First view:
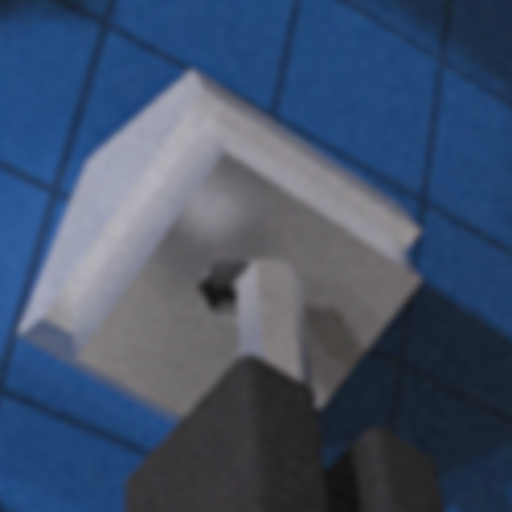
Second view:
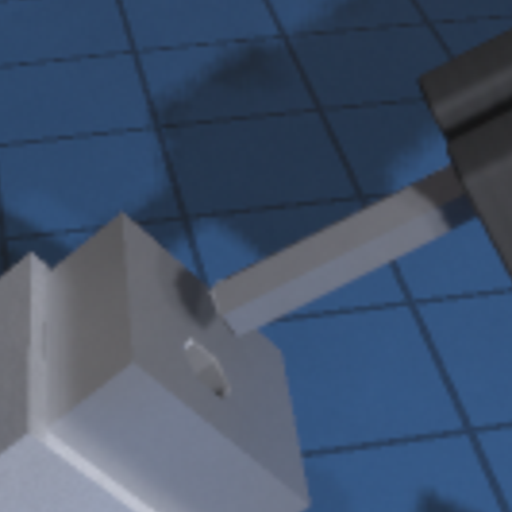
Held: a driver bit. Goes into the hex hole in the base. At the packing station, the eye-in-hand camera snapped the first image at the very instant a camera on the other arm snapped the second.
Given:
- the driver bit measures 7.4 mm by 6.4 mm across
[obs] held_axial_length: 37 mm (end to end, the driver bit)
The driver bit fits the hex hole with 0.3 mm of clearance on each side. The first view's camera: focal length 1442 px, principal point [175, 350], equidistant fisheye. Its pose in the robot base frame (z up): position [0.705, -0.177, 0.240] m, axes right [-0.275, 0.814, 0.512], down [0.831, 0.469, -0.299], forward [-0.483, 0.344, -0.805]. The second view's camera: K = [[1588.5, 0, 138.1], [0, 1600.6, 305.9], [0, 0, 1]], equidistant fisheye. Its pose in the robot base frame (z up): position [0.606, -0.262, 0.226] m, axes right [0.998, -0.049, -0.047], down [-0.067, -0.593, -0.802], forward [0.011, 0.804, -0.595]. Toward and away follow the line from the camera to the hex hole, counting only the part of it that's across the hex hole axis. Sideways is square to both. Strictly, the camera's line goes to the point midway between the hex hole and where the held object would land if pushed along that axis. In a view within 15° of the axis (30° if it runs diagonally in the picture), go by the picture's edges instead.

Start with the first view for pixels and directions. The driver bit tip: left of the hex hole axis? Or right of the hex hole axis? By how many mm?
Right, 4.1 mm
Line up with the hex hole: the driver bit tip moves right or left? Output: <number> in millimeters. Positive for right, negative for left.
-4.1
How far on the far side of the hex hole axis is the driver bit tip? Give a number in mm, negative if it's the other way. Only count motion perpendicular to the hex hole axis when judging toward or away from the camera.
-2.3
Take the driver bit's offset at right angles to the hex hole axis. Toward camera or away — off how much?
2.3 mm toward the camera.
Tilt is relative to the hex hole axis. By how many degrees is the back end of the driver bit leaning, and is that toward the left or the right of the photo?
10°, toward the left.
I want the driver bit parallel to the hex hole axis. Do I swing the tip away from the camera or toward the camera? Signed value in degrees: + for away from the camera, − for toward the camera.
+7
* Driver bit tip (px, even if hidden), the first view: [268, 282]
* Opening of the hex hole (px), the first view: [232, 289]
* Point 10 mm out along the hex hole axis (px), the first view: [246, 325]
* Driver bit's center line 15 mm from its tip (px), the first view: [275, 362]
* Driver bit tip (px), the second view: [223, 311]
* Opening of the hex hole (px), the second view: [207, 368]
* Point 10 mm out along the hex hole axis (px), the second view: [271, 319]
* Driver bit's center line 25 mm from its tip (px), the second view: [418, 213]
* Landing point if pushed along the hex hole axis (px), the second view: [180, 344]
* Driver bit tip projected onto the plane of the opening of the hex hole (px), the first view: [257, 259]
